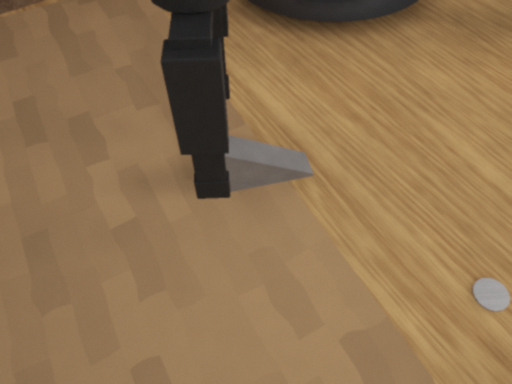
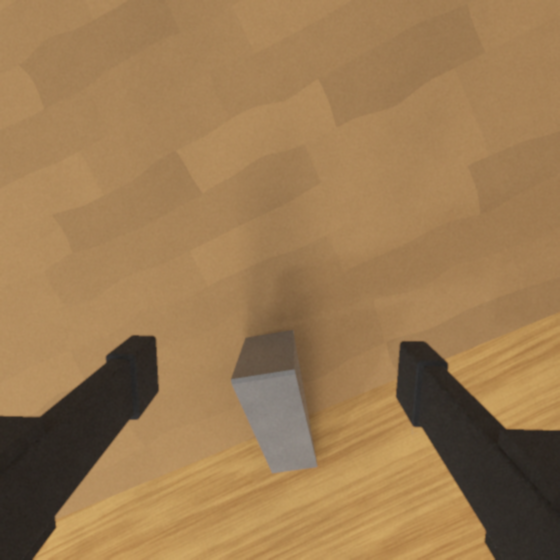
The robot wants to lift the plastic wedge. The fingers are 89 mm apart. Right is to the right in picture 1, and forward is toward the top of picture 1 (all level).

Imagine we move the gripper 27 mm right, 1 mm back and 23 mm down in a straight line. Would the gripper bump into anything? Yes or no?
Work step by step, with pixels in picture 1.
Path of the gripper's tip: [214, 140] to [250, 161]
Height above the table: 44 mm to 21 mm
Nothing is in the way.
Answer: No
